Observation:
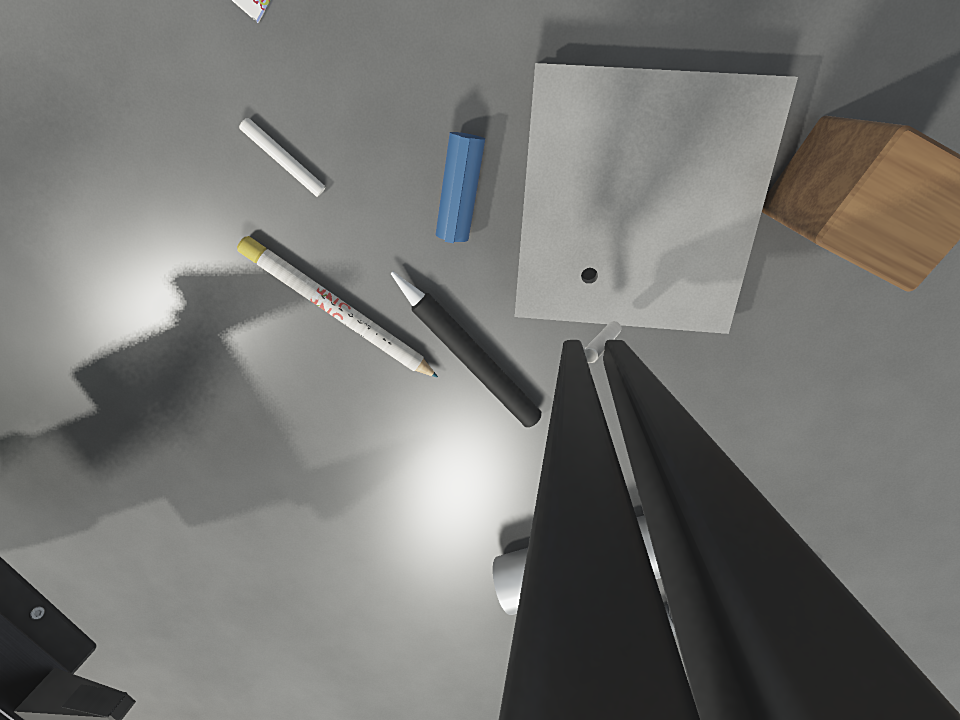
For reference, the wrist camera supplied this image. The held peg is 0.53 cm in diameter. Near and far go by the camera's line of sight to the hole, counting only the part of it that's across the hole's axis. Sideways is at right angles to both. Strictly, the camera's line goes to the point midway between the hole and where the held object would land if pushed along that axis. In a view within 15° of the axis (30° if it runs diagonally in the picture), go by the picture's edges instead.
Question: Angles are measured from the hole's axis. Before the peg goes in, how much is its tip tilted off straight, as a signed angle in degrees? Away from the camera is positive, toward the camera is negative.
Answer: +14°
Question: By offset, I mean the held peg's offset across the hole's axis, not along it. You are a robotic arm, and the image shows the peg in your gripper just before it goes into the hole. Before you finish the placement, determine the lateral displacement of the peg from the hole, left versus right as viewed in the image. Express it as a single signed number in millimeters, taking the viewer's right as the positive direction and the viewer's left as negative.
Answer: +3 mm
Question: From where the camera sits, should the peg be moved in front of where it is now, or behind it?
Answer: in front
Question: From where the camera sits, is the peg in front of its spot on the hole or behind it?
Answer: behind
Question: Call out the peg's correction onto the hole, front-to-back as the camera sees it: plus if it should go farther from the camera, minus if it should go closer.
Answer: -18 mm
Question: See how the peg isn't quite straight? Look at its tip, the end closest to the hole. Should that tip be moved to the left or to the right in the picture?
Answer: Left
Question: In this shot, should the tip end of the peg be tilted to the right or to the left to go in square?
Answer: It should be tilted to the left.
